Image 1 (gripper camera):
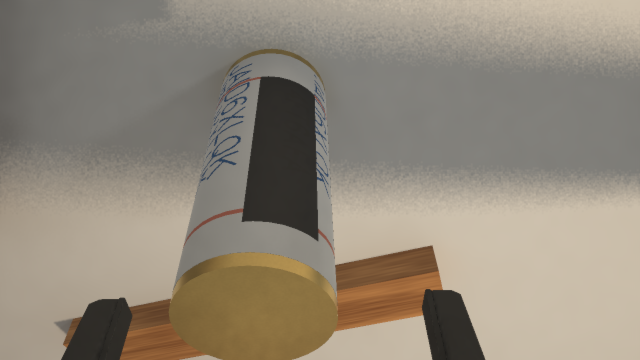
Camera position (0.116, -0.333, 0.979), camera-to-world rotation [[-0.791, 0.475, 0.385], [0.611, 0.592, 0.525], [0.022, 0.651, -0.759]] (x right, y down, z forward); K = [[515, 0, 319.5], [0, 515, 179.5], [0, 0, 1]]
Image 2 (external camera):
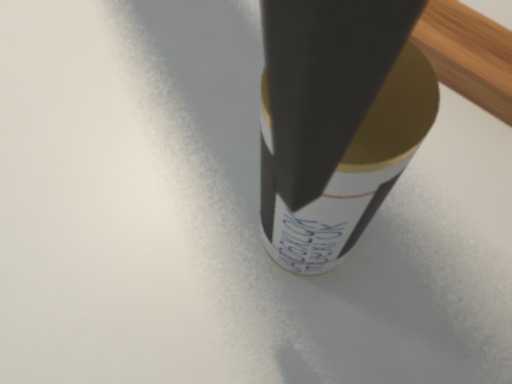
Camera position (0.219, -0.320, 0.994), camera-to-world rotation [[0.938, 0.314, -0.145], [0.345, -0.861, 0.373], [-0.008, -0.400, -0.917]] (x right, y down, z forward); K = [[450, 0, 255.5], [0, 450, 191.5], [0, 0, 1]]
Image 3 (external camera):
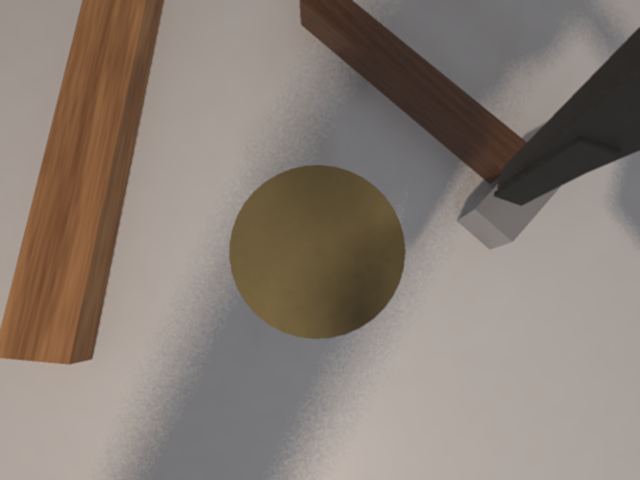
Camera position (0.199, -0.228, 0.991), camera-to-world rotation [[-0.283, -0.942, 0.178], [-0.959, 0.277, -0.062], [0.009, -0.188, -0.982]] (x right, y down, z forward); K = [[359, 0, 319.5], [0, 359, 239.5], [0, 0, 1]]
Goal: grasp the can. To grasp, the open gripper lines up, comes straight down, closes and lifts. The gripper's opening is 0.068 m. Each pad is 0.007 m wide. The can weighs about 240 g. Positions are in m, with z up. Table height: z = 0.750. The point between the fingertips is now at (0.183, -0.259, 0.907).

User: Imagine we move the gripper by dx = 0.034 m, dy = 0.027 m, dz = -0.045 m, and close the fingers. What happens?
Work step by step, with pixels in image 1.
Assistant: Open fingertips: (161, 270) and (355, 265)
Their height above the table: 0.112 m
Way in: clear.
The fingers overlap it by 0.022 m from their tips.
Width at the pads: 0.052 m
Once gripped, the pads press on it head-on.
Weight: about 240 g
Center of mass: (266, 181), 0.002 m horizontally from the middle of where it's gripped
The pads can hold that.
Answer: It's held firmly, and lifts cleanly.

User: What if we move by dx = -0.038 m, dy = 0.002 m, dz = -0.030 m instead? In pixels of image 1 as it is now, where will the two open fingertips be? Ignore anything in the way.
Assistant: (264, 150) and (537, 143)

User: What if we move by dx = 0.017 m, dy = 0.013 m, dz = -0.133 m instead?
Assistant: (204, 88) and (354, 84)
